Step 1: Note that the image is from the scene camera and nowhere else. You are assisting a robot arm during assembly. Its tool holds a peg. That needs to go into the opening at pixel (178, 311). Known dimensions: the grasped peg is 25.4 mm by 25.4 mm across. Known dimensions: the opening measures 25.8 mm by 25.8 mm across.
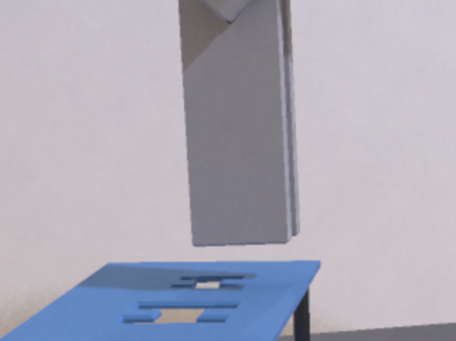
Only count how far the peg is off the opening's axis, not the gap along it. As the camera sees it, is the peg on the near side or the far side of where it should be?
the far side

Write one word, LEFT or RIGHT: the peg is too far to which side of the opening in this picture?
RIGHT

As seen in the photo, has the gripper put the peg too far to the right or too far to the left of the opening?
It has put it too far to the right.

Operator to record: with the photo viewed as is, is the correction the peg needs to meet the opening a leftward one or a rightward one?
Leftward

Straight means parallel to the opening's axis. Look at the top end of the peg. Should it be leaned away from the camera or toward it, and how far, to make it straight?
Toward the camera, 3 degrees

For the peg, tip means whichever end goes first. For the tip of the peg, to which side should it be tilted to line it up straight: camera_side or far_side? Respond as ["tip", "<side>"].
["tip", "far_side"]
